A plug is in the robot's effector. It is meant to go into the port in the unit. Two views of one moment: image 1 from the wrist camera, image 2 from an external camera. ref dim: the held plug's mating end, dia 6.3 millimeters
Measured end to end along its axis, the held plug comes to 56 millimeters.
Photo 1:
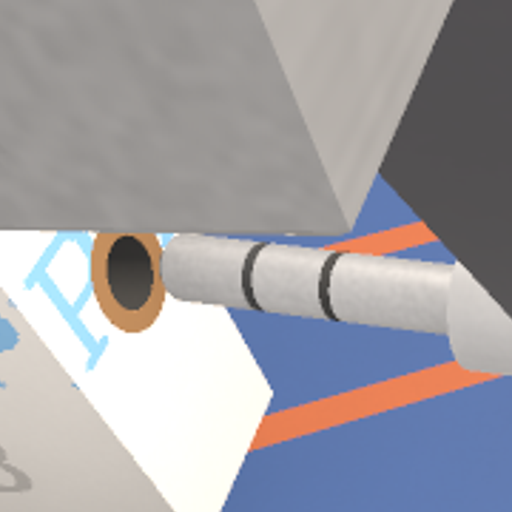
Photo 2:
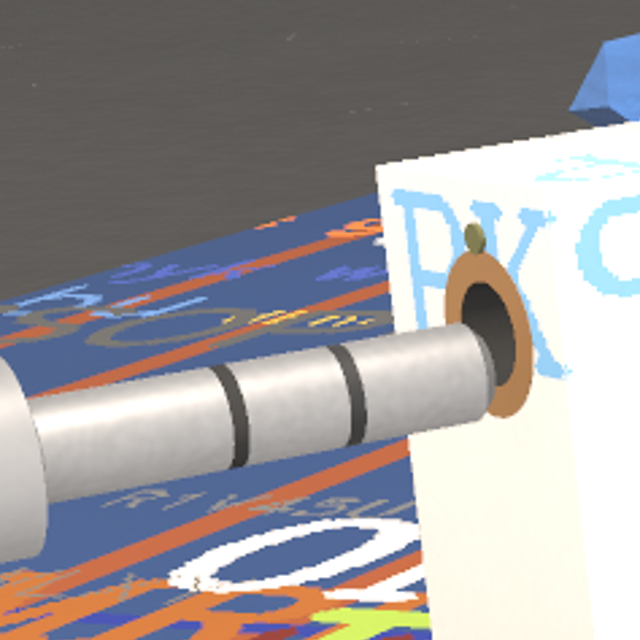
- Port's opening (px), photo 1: [130, 273]
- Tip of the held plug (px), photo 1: [174, 266]
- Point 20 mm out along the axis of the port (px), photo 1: [342, 278]
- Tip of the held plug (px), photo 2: [481, 369]
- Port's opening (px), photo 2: [488, 333]
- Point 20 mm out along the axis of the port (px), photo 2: [203, 392]
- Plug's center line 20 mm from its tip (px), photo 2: [175, 426]
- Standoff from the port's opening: 2 mm
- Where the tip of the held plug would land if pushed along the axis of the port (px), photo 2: [513, 362]
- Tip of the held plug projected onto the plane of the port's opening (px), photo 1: [150, 265]

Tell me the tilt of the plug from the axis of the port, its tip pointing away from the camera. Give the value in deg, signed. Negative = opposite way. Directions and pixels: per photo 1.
5

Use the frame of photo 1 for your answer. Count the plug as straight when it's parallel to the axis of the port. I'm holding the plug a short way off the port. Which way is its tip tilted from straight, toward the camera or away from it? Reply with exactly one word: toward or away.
away

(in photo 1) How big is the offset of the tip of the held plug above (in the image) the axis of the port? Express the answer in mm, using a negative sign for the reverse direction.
1

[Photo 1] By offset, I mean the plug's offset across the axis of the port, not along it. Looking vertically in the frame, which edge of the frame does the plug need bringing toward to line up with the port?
The bottom edge

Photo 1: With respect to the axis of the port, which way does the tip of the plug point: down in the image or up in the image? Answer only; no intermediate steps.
Up

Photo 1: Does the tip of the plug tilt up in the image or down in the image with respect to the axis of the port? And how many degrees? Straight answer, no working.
5° up

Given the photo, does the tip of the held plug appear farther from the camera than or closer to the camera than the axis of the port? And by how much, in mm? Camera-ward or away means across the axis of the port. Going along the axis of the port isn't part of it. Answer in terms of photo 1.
3 mm farther

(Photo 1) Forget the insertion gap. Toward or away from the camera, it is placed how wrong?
Too far away from the camera

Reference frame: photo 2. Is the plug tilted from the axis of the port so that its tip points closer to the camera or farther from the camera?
Closer

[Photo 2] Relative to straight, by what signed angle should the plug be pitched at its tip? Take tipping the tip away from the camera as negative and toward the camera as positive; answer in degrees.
-7°

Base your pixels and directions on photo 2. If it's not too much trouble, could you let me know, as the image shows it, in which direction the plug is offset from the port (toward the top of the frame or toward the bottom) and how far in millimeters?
Toward the bottom of the frame, 2 mm

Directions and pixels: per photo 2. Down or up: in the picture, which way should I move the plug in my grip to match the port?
up
